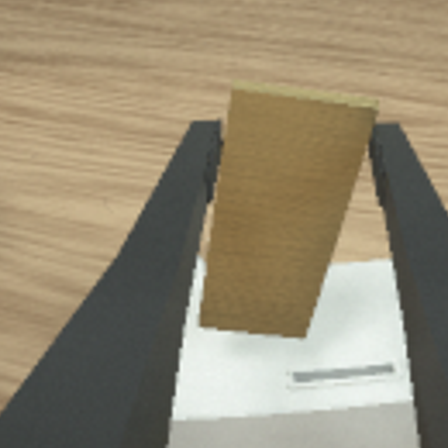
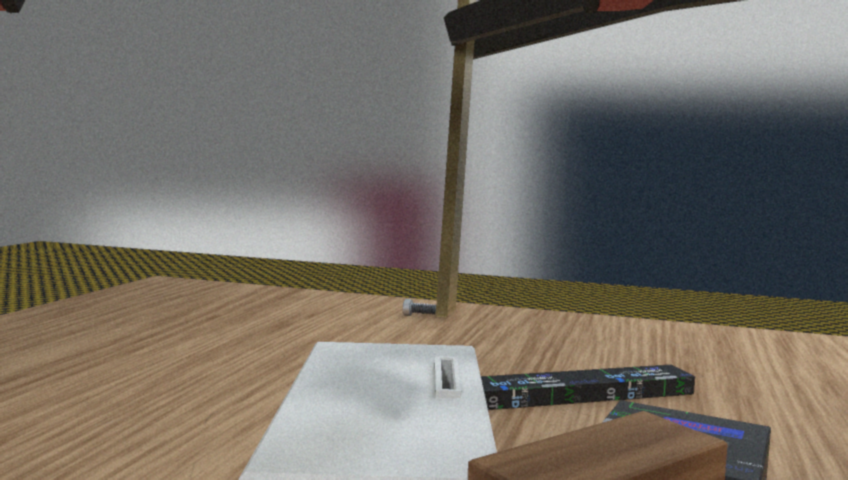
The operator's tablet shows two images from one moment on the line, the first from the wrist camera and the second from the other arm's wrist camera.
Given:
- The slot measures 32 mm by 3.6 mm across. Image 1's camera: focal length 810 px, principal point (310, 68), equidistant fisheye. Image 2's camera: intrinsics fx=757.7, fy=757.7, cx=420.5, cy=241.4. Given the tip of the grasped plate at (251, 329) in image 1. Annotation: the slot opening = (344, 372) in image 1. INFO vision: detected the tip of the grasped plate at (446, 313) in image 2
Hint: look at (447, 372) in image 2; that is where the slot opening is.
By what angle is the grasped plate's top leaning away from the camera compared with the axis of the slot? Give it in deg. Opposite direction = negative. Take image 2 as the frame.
9
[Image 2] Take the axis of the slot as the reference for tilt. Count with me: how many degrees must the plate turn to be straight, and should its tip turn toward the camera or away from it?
9 degrees, away from the camera.
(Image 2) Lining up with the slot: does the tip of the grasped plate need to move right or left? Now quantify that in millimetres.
Right, 1 mm
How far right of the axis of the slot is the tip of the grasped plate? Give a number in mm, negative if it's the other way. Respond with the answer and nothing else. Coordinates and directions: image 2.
-1
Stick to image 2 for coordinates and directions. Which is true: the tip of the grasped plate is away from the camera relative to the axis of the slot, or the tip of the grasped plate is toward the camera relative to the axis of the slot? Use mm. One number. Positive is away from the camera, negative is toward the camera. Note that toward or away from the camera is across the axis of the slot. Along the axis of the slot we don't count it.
-28
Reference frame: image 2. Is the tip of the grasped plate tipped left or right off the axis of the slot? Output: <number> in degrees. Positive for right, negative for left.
-2
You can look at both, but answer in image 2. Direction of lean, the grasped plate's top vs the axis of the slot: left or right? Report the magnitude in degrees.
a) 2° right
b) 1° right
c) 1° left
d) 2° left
a
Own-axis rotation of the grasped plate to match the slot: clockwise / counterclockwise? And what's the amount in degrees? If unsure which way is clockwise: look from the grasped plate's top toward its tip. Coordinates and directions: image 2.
Counterclockwise, 6°
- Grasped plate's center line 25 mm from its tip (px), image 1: (263, 279)
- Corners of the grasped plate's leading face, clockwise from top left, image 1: (198, 319), (305, 330), (305, 339), (197, 327)
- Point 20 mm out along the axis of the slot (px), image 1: (347, 337)
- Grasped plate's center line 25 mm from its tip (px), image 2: (452, 223)
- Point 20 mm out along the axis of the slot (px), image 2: (449, 310)
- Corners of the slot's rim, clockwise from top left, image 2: (440, 357), (451, 358), (454, 388), (442, 388)
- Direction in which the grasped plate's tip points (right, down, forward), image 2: [-0.07, 1.00, -0.03]
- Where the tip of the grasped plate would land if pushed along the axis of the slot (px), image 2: (443, 402)
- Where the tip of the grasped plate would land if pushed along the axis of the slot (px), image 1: (254, 375)
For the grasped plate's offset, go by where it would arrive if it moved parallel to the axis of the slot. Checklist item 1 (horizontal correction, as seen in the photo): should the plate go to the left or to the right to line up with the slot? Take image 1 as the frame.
Right
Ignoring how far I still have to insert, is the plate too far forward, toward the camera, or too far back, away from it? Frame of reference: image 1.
It's too far forward.
